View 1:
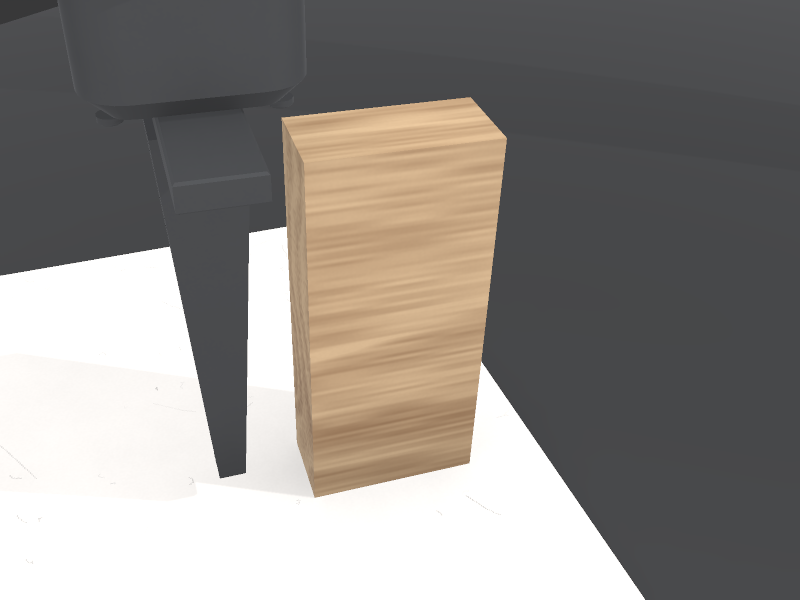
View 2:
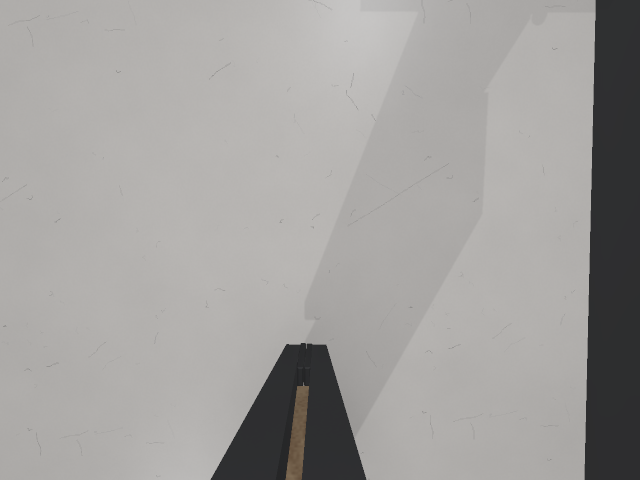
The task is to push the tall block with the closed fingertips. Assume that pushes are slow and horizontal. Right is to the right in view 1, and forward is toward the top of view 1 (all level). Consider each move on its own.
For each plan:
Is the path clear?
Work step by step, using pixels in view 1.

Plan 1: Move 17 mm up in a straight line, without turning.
Path of the gripper's tip: (228, 457) to (223, 411)
Height above the table: 11 mm to 28 mm
Nothing is in the way.
Answer: Yes

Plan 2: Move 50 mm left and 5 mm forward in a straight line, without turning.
Path of the gripper's tip: (228, 457) to (46, 439)
Height above the table: 11 mm to 11 mm
Nothing is in the way.
Answer: Yes
